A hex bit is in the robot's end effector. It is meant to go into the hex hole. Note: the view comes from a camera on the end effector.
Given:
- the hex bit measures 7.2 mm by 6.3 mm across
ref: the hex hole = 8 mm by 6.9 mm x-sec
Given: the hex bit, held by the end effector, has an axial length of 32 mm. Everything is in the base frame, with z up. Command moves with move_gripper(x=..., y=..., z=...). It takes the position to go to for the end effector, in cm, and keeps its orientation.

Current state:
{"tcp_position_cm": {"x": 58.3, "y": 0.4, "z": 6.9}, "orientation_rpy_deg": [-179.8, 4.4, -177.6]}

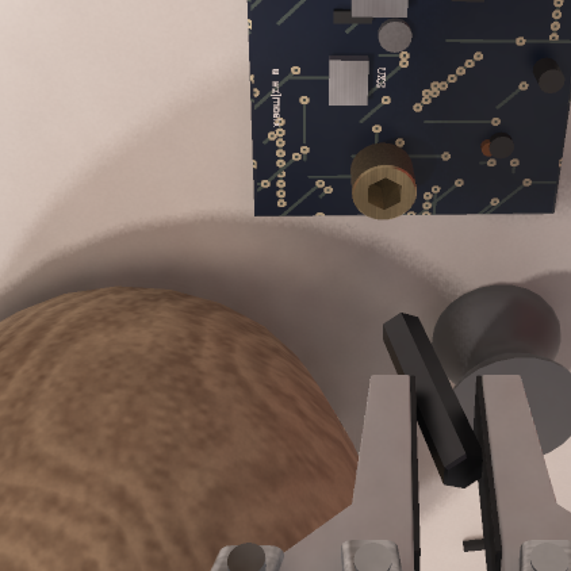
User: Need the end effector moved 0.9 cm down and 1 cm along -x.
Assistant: move_gripper(x=57.3, y=0.4, z=6.0)
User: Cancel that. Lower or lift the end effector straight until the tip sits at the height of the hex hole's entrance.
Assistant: move_gripper(x=58.3, y=0.4, z=2.9)
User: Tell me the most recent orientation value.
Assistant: [-179.8, 4.4, -177.6]
